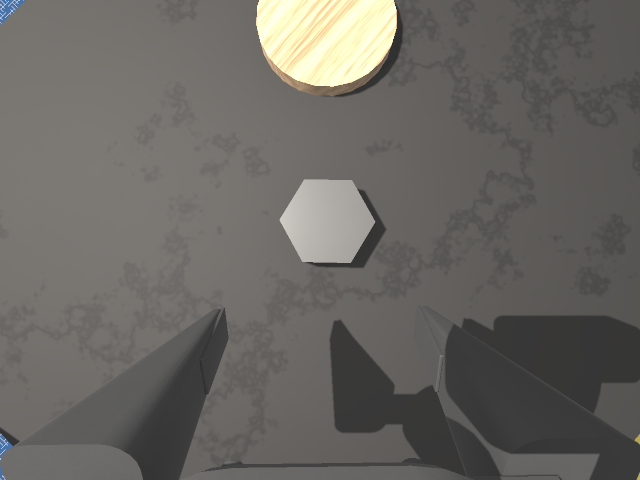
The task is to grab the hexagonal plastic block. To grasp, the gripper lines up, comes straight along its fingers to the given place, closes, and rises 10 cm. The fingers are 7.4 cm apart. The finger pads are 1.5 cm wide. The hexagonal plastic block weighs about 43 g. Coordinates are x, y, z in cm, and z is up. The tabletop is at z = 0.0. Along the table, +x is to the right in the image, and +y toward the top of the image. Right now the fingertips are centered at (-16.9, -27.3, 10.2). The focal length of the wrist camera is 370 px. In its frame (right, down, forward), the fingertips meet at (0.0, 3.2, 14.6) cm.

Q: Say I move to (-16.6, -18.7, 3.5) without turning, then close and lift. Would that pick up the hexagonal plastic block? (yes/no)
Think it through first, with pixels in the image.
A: Open fingertips: (262, 156) and (389, 155)
Their height above the table: 3.5 cm
Way in: clear.
Between the pads: nothing. They close 2.7 cm to the side of it.
Answer: no

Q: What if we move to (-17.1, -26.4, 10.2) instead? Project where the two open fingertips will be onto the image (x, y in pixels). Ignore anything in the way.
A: (221, 300) and (408, 298)

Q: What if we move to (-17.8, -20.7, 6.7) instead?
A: (227, 178) and (376, 177)

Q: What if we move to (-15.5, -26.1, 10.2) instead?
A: (261, 294) and (448, 291)

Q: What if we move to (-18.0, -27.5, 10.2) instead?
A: (197, 329) and (385, 326)
